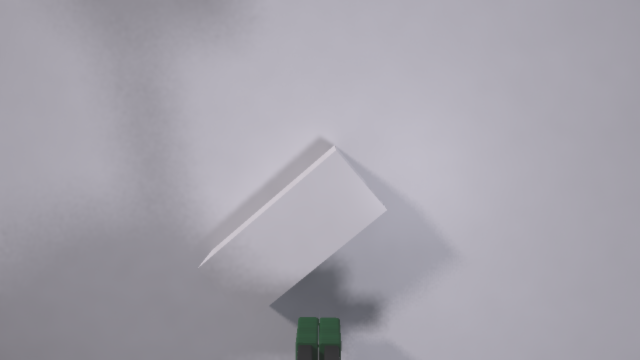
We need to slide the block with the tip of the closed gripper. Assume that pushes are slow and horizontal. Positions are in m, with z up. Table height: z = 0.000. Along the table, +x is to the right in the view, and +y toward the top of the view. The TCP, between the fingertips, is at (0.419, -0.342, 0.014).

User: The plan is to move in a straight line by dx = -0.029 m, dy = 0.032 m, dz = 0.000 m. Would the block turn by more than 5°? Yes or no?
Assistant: Yes

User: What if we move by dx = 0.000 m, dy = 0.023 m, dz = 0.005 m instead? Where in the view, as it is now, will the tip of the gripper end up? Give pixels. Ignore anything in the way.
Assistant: (318, 288)
